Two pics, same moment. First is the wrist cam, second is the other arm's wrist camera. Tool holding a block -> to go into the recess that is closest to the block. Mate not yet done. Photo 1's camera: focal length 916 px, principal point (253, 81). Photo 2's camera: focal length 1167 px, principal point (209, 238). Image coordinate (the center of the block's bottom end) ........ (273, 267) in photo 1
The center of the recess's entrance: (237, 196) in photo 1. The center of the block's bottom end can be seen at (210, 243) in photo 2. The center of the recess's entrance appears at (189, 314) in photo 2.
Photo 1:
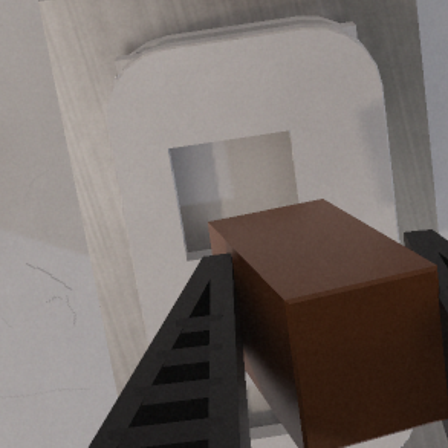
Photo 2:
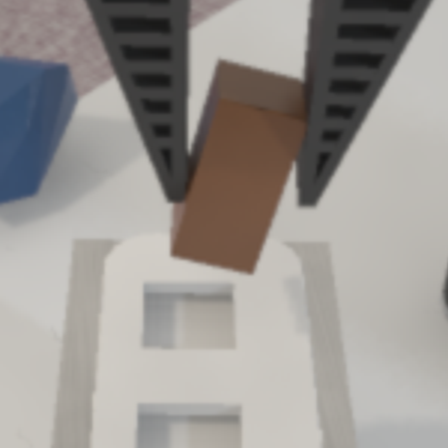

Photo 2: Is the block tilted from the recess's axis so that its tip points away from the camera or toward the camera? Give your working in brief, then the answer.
If it were straight, the block would be seen about 48° from end-on
It's seen about 57° from end-on
Its back end leans 57 - 48 = 9° away from the camera, so its tip points toward the camera
Final answer: Toward

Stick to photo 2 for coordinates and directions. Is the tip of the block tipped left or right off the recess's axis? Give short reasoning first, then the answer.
Tip at (210, 243)
30 mm back along its center line: (244, 143)
If it were straight, that would be at (215, 148)
The difference has a component of 29.6 px right
At about 4.21 px/mm, that's 29.6 / 4.21 = 7.0 mm
Its back end leans asin(7.0 / 30) = 13° that way, so its tip points left
Final answer: Left

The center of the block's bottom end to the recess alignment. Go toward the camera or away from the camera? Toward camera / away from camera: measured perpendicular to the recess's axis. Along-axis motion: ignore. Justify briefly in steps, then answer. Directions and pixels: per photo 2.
Photo 2: tip at (210, 243), recess at (189, 314)
Photo 1: tip at (273, 267), recess at (237, 196)
Let g be the gap along the axis, d the offset away from photo 2's camera, and s the offset to the right in photo 2
s ≈ 5.0 mm
In photo 2 it looks 18.3 mm out along the axis: 0.7 g + 0.72 d - 0.01 s = 18.3
In photo 1 it looks 13.0 mm out along the axis: 0.37 g - 0.93 d - 0.02 s = 13.0
Solving: g = 28.9 mm, d = -2.6 mm
Final answer: Away

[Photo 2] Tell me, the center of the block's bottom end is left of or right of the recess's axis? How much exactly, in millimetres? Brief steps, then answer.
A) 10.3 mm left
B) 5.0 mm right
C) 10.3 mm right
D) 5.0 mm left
Tip at (210, 243), recess at (189, 314)
Gap along the axis ≈ 28.9 mm
Pushed straight in, it lands at (207, 322)
Its miss has a component of 18.5 px right
Scale that way ≈ 3.7 px/mm
Offset = 18.5 / 3.7 = 5.0 mm
Final answer: B

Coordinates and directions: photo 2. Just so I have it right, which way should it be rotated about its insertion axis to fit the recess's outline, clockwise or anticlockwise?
Anticlockwise

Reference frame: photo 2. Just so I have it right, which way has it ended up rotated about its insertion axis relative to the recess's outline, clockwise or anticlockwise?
Clockwise
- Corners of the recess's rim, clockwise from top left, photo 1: (167, 148), (290, 130), (305, 243), (187, 261)
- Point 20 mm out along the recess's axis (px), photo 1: (241, 236)
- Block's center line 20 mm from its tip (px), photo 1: (310, 302)
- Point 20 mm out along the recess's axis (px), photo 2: (190, 260)
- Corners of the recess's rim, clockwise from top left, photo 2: (144, 281), (234, 283), (237, 349), (141, 348)
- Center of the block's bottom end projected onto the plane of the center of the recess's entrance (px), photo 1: (263, 206)
